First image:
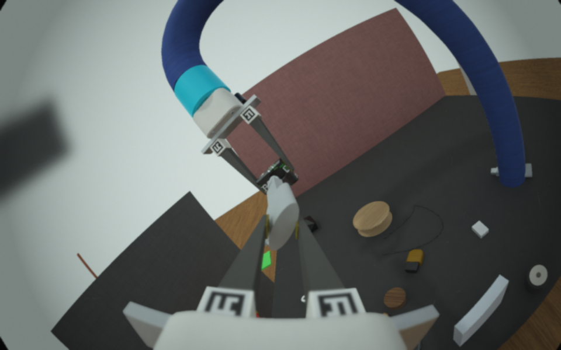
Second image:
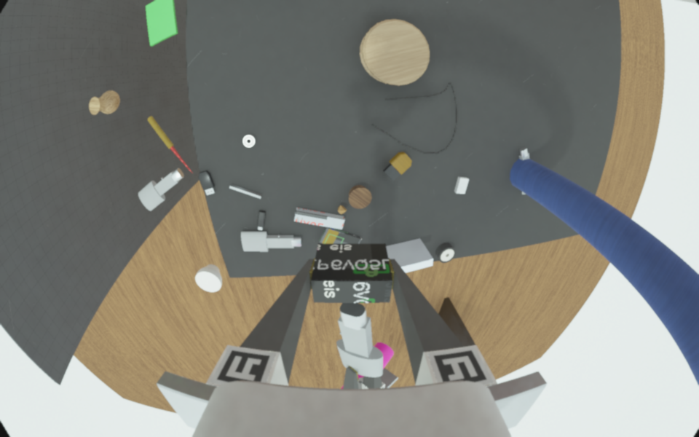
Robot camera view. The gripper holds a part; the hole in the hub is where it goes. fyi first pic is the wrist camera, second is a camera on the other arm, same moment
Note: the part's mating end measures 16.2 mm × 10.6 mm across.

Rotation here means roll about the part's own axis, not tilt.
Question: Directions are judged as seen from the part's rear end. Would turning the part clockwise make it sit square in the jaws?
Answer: No
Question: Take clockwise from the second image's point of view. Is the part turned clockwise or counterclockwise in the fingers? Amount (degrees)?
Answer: Counterclockwise, 23 deg
